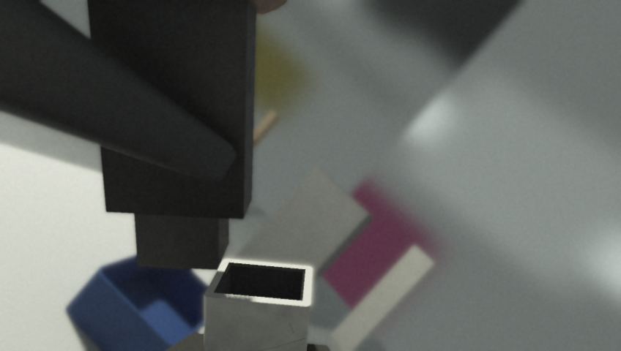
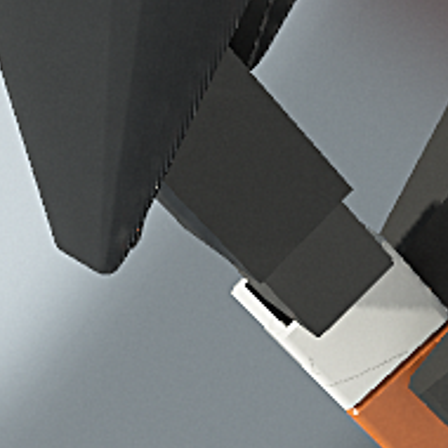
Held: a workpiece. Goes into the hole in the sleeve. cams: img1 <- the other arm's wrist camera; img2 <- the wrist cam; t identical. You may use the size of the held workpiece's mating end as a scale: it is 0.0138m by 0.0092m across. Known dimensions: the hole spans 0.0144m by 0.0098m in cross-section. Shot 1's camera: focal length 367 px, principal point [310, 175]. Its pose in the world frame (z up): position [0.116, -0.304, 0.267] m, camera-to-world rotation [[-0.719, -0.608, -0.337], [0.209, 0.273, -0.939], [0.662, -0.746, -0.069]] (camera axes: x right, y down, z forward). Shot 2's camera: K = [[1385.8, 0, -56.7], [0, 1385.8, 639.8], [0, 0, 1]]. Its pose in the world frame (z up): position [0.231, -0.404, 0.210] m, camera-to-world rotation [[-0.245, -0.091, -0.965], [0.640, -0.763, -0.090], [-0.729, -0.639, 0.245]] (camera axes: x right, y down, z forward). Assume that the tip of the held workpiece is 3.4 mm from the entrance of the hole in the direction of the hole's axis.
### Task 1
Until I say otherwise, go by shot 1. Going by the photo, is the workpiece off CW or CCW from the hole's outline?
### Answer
It's off 3.0° CCW.
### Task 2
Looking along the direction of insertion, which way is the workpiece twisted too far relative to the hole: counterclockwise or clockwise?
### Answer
counterclockwise
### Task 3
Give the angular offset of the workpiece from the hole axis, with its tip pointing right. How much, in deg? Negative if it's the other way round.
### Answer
1.0
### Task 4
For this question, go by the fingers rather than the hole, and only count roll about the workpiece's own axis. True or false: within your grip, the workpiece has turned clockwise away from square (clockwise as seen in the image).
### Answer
True
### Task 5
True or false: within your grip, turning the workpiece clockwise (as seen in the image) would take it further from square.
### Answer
True
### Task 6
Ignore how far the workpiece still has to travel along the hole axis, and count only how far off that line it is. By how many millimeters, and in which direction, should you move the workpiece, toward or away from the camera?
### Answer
3.5 mm toward the camera
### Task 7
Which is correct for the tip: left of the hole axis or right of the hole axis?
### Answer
Left
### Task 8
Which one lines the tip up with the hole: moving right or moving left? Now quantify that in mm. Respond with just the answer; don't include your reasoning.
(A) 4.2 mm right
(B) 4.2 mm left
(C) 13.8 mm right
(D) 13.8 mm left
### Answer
C
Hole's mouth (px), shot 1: [263, 280]
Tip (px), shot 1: [186, 256]
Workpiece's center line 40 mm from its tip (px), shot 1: [179, 22]
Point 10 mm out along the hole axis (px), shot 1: [265, 230]
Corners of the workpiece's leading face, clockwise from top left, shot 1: [159, 244], [227, 247], [216, 270], [139, 266]
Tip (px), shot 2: [328, 283]
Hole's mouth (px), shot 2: [303, 267]
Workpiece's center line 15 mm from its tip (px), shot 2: [225, 171]
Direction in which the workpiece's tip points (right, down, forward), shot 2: [0.72, 0.55, 0.41]
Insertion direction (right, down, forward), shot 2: [0.73, 0.56, 0.40]
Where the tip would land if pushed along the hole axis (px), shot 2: [350, 307]
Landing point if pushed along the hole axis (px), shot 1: [186, 273]
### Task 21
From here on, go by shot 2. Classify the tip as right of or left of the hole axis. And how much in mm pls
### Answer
Right, 0.7 mm
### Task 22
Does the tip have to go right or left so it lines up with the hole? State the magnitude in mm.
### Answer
Left, 0.7 mm
